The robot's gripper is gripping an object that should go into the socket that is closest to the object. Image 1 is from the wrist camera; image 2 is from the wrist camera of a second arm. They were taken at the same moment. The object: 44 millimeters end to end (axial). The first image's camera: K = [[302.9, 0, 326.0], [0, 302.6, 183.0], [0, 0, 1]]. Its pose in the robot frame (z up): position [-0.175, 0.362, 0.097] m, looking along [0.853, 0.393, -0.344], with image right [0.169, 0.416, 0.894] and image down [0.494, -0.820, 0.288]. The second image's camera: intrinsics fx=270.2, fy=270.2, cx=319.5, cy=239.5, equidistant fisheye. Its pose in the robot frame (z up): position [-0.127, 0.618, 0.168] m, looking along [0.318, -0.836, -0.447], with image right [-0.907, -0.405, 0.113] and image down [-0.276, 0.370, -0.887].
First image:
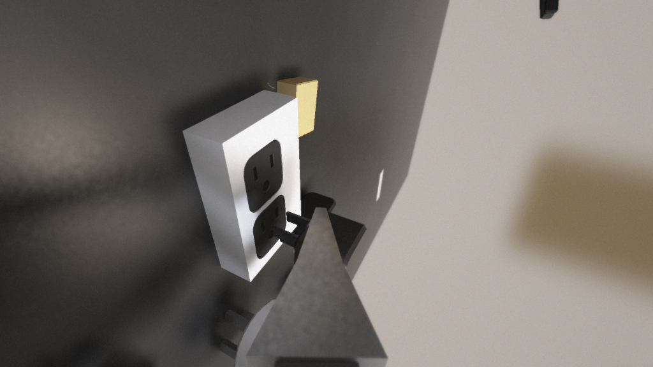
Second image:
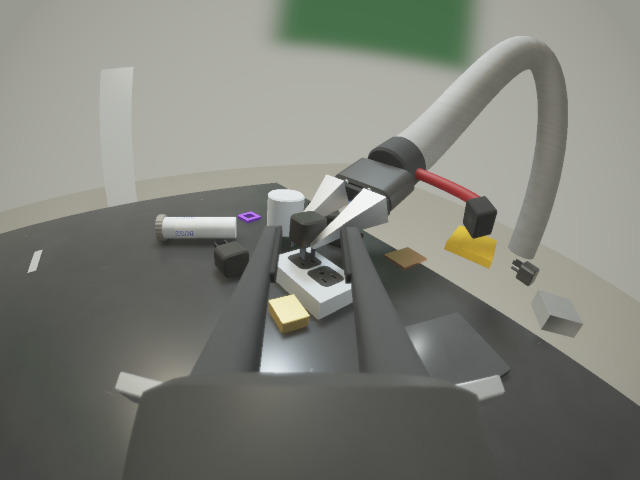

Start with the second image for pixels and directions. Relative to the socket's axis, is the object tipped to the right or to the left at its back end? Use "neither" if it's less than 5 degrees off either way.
neither
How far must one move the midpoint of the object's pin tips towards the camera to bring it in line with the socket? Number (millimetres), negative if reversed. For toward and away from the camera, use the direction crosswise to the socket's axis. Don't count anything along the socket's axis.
-0.3
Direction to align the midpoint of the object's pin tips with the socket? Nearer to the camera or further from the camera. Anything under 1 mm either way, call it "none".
none
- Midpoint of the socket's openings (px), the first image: [271, 226]
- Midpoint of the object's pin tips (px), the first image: [281, 230]
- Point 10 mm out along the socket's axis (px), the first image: [286, 233]
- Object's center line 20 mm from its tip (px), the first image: [313, 243]
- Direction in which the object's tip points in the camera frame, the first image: [-0.89, -0.29, 0.35]
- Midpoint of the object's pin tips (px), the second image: [304, 255]
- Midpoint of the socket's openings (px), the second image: [304, 259]
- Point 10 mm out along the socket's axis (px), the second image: [305, 251]
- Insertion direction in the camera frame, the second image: [-0.11, 0.89, 0.45]
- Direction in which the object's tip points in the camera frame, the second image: [-0.12, 0.89, 0.45]
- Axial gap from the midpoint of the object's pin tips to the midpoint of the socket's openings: 6.0 mm
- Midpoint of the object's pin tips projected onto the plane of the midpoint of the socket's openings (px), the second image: [304, 260]
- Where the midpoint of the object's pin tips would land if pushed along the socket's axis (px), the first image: [271, 226]
